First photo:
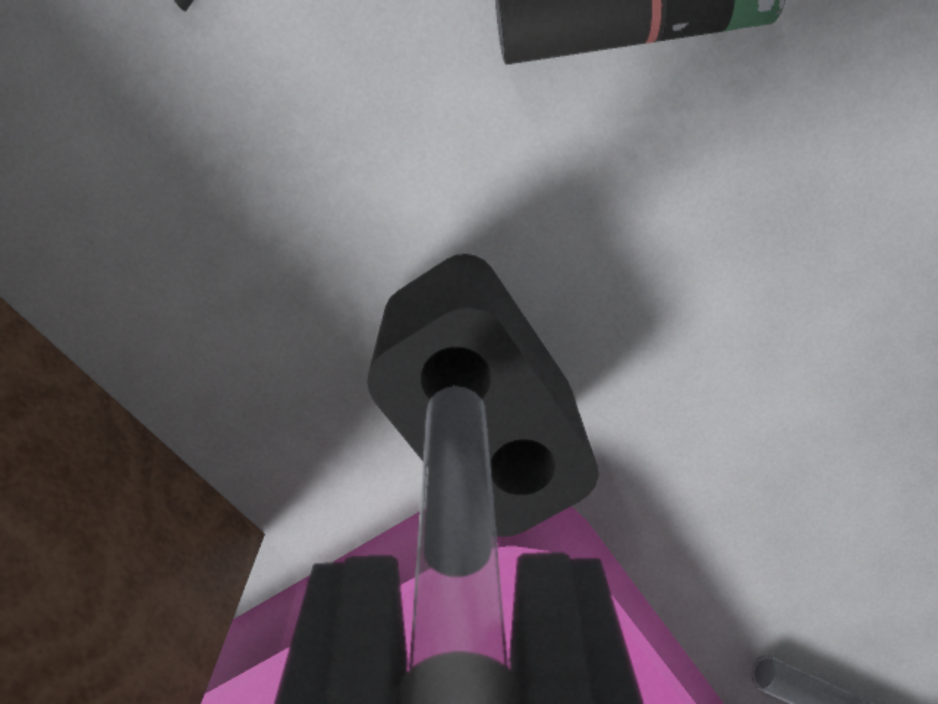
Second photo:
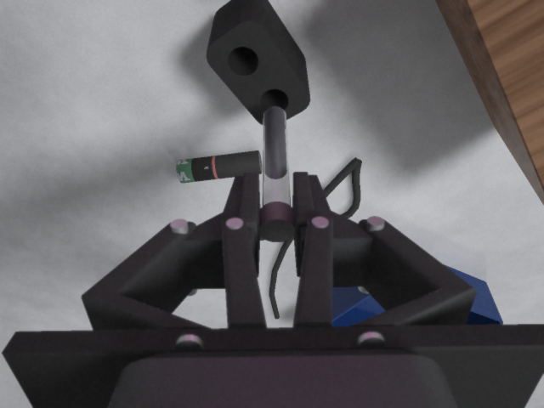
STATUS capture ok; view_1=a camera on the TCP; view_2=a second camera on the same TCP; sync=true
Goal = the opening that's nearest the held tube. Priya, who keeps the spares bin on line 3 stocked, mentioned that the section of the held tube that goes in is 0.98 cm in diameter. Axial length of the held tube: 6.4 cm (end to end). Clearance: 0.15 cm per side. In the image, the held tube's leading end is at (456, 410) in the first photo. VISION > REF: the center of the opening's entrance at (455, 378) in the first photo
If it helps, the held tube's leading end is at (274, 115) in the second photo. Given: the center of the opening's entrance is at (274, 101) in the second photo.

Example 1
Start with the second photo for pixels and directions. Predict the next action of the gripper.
It's lined up and straight, so guide it straight in.
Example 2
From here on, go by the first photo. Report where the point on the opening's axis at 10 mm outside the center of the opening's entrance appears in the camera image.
(456, 405)
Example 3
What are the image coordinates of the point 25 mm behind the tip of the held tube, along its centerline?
(456, 499)
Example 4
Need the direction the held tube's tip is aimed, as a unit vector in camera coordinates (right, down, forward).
[-0.03, -0.40, 0.91]
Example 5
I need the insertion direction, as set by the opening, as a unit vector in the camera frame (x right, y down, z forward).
[-0.03, -0.40, 0.91]
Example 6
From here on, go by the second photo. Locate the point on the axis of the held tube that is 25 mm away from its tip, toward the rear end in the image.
(275, 152)
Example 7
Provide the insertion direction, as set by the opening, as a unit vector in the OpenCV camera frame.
[-0.01, -0.73, 0.68]
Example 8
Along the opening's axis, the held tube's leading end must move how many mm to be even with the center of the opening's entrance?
11 mm
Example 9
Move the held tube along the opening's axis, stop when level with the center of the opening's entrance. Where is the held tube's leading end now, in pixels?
(274, 100)
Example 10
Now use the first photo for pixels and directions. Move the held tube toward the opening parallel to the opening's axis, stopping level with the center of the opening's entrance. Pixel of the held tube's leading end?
(455, 381)
